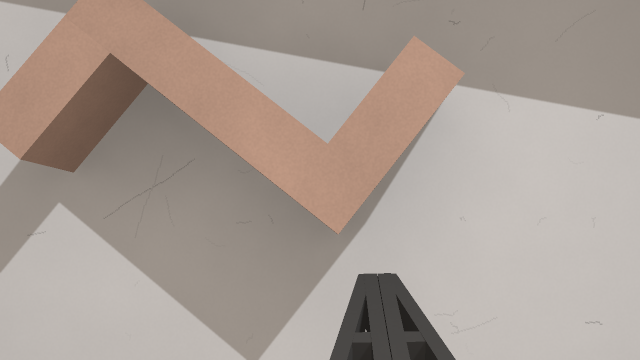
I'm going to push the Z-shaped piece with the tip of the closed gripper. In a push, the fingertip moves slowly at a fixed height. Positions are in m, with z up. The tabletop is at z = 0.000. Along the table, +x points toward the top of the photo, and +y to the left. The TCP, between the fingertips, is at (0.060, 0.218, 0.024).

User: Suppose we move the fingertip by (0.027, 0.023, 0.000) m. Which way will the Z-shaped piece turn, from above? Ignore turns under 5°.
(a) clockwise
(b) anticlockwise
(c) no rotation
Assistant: c

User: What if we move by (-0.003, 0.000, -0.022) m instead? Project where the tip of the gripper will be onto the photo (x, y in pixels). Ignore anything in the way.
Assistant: (371, 290)
